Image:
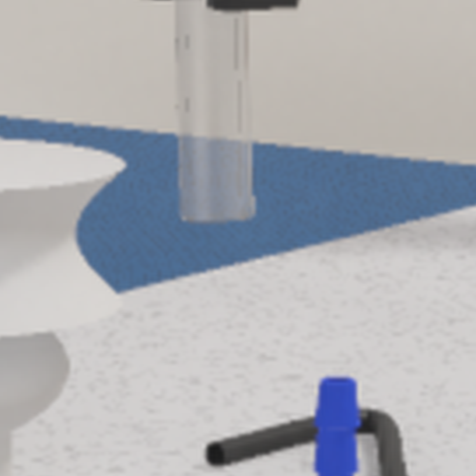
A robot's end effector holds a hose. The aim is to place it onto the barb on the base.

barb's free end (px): (337,379)
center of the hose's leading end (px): (216,218)
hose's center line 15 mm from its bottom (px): (213,109)
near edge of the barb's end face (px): (338,383)
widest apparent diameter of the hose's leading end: 73 px
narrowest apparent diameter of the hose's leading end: 7 px
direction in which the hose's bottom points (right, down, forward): [0.03, 1.00, 0.01]
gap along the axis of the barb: 25.7 mm
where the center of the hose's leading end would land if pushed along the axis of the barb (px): (213,403)
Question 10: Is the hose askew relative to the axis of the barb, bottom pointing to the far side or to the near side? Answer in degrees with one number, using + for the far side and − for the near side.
-4
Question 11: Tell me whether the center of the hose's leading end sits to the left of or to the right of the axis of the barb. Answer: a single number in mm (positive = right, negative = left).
-17.4
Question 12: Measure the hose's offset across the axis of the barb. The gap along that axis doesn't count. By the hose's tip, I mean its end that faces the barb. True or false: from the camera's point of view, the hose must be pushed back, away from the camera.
True
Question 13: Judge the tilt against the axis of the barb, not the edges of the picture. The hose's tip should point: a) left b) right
a
